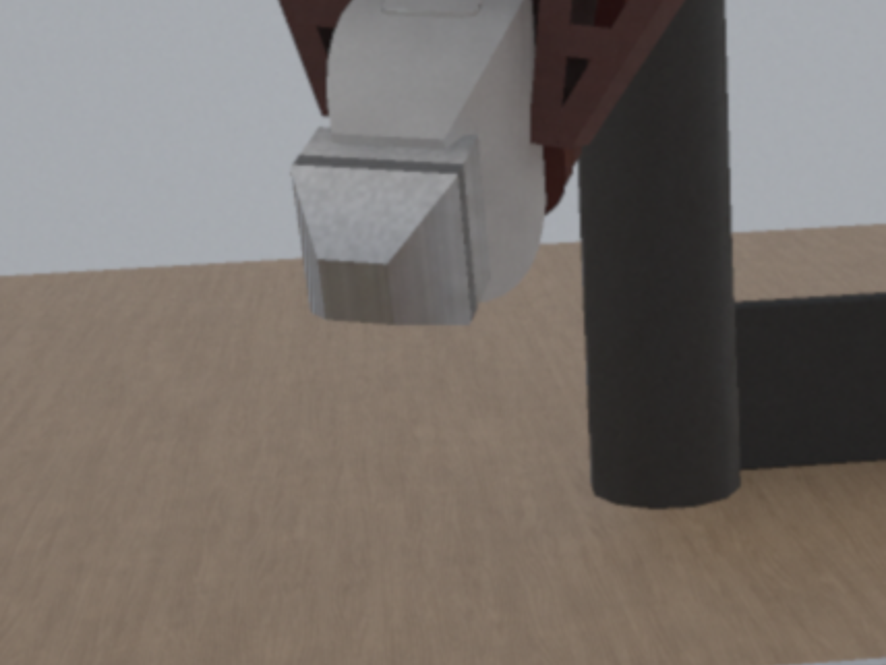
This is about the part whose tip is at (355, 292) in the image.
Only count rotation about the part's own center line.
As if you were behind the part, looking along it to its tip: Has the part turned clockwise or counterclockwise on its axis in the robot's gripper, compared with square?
clockwise
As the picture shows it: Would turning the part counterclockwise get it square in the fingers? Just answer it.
no
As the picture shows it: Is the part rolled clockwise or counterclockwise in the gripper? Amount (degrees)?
counterclockwise, 5 degrees
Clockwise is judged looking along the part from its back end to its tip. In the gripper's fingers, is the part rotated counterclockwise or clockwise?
clockwise
